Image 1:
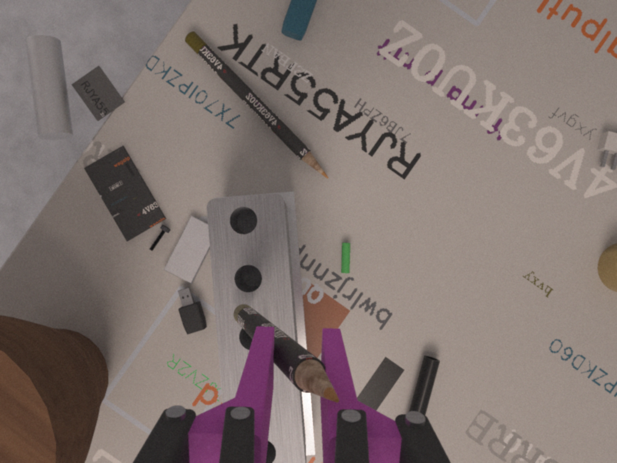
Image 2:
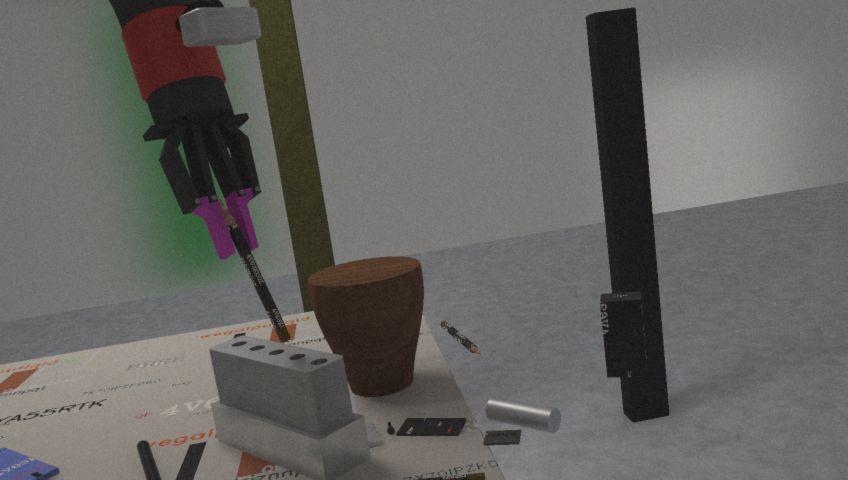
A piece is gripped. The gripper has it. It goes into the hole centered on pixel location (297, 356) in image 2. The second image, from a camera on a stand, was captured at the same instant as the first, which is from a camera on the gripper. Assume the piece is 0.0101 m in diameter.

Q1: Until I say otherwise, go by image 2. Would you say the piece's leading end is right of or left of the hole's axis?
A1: Left
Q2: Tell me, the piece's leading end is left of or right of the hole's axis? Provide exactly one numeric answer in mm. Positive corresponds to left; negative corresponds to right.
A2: 7
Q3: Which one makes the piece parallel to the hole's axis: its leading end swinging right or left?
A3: Left
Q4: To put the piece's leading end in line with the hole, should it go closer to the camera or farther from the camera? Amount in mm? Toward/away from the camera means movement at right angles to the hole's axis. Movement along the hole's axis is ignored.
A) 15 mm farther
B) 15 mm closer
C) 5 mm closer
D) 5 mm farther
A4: B
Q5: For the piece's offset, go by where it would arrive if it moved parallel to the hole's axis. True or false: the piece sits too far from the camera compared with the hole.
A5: True
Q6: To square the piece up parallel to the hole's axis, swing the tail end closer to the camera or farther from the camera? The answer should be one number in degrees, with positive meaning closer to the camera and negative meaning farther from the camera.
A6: -8
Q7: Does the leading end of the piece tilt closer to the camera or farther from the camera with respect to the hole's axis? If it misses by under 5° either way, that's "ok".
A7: Farther
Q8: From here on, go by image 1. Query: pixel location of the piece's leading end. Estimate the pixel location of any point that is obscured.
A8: (243, 313)
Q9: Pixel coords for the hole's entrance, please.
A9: (248, 278)
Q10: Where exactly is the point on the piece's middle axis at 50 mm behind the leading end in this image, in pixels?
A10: (262, 331)
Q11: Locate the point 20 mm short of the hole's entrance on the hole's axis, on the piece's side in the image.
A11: (244, 282)
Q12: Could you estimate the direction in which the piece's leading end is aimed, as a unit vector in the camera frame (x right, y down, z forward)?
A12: [-0.28, 0.01, 0.96]
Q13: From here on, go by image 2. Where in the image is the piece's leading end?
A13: (285, 339)
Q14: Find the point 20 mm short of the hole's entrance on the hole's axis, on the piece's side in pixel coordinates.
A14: (293, 335)
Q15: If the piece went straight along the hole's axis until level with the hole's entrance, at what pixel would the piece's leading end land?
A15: (288, 353)
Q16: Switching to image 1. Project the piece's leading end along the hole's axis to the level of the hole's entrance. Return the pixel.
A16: (245, 309)
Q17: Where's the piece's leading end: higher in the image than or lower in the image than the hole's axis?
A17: Lower
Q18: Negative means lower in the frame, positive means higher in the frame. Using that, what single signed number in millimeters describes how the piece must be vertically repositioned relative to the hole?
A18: +17 mm
